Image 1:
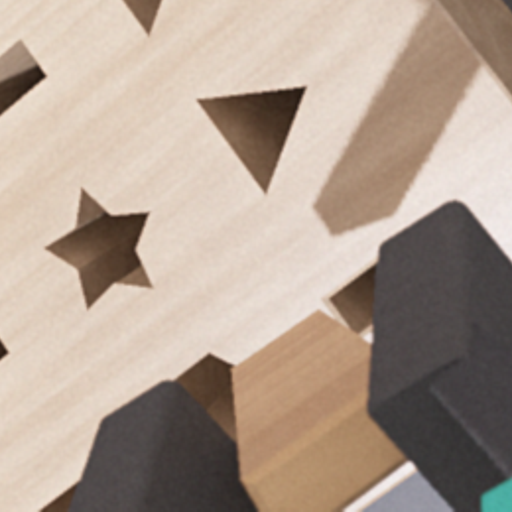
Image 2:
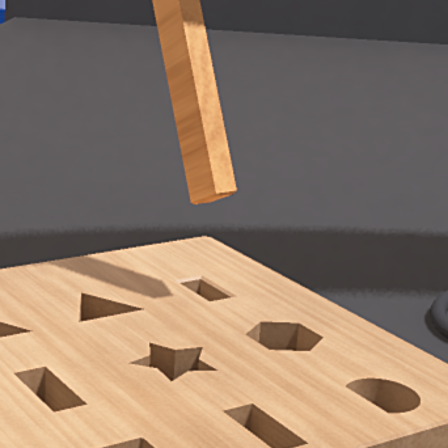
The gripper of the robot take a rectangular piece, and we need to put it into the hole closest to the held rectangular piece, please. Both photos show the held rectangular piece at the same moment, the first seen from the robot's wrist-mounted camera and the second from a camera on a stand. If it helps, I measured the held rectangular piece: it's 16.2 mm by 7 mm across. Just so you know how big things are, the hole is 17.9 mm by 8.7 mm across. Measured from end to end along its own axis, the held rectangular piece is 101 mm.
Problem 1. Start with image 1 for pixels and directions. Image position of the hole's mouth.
x=377, y=291

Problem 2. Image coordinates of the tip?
x=286, y=356

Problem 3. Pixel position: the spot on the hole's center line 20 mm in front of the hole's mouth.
x=346, y=329

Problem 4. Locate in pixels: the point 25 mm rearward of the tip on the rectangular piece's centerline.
x=295, y=371

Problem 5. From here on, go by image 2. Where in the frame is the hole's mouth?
x=205, y=288

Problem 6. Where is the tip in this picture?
x=213, y=199

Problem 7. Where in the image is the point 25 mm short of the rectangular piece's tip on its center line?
x=198, y=118

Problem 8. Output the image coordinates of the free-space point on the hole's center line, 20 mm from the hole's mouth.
x=209, y=227

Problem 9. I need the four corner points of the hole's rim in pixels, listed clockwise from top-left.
x=178, y=280, x=200, y=276, x=233, y=295, x=210, y=300

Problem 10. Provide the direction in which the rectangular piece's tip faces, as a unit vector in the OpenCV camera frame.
[0.18, 0.98, -0.10]

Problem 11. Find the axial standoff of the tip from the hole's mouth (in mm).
31.4

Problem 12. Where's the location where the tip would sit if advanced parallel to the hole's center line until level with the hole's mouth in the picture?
x=207, y=296

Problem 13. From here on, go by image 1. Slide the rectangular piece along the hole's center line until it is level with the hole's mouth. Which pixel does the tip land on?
x=342, y=294

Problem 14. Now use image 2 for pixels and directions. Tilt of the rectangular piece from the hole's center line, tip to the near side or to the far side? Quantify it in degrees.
22° to the near side

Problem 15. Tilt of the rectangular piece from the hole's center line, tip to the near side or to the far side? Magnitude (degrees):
22° to the near side

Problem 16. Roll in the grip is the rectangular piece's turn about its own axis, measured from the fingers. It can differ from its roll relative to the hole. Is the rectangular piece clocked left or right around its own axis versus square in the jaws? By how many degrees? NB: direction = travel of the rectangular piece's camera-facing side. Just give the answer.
0°

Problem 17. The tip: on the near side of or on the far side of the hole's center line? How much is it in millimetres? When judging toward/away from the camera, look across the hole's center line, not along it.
6.7 mm to the near side

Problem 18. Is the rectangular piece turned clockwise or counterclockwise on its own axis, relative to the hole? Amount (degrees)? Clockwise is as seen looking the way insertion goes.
5° clockwise

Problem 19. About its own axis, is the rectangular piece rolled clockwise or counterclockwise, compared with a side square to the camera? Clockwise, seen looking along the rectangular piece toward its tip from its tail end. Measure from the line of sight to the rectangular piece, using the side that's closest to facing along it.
Counterclockwise
